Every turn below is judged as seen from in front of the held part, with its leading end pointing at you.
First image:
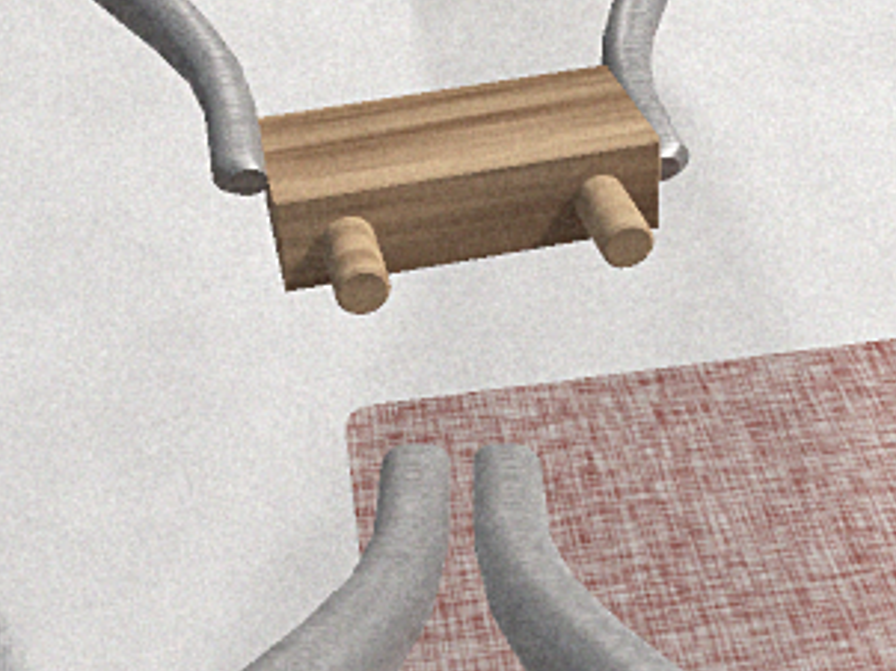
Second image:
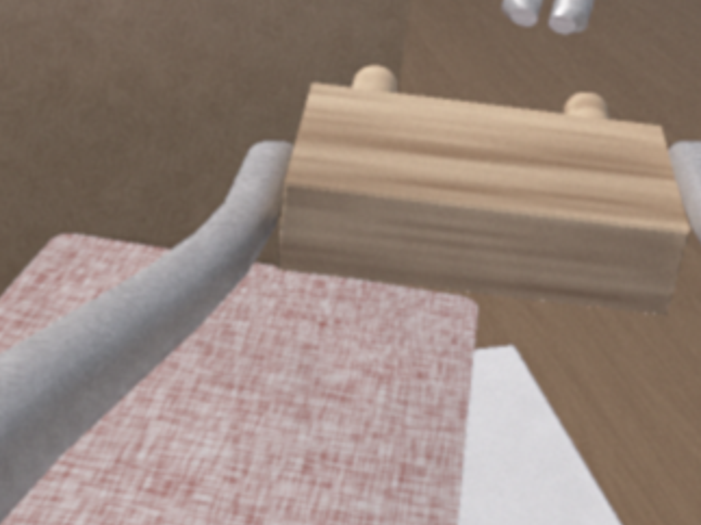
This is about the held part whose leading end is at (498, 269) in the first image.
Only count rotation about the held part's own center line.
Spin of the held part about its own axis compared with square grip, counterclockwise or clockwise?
counterclockwise
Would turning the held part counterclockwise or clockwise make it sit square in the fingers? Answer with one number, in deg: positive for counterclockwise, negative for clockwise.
-8
